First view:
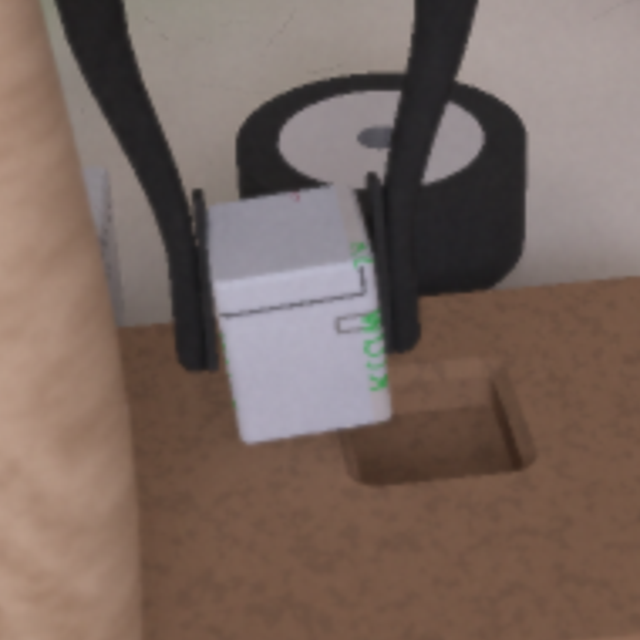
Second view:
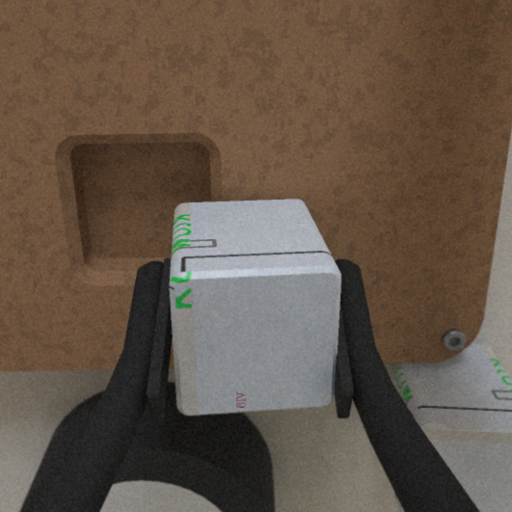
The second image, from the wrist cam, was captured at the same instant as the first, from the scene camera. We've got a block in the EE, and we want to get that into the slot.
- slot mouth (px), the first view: (429, 419)
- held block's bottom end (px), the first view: (309, 389)
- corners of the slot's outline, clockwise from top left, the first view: (339, 379), (492, 363), (527, 461), (362, 479)
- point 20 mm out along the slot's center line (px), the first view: (429, 308)
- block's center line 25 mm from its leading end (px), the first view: (288, 252)
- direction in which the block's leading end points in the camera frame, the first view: [0.13, 0.85, 0.50]
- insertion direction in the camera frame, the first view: [0.05, 0.86, 0.50]
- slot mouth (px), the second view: (142, 213)
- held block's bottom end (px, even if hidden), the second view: (241, 259)
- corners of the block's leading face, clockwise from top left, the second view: (178, 205), (301, 201), (298, 309), (184, 315)
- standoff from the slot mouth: 1.1 mm
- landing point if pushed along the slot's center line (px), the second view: (241, 257)
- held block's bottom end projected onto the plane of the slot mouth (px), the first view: (309, 395)
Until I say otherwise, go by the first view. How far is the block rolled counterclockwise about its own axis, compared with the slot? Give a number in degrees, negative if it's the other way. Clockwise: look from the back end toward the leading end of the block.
-1
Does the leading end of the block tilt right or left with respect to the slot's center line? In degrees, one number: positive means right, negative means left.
5
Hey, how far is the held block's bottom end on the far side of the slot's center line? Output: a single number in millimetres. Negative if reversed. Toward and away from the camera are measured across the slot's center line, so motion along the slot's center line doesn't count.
6.5
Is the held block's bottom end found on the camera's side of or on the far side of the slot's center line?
far side
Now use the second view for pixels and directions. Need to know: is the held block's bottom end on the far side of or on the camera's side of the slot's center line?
far side
